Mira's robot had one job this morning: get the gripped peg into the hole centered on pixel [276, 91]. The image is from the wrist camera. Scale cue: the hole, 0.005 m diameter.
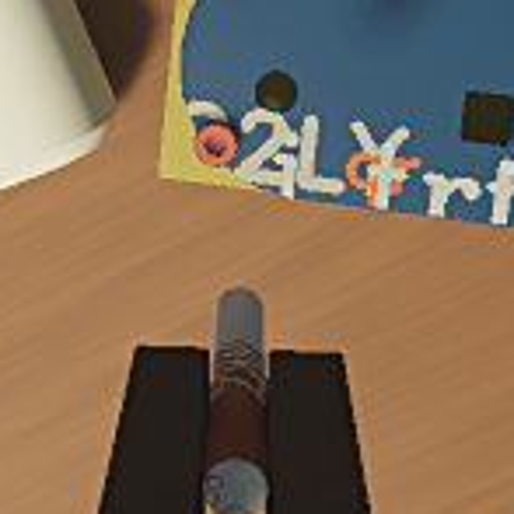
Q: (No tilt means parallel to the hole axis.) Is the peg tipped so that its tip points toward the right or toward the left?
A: Its tip points toward the left.
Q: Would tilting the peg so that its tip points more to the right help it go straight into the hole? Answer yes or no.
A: yes
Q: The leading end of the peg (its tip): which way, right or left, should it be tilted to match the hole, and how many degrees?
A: Right, 5°
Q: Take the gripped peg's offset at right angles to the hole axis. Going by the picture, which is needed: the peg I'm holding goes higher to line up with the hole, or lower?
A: higher
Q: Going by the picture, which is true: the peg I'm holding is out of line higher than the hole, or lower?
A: lower
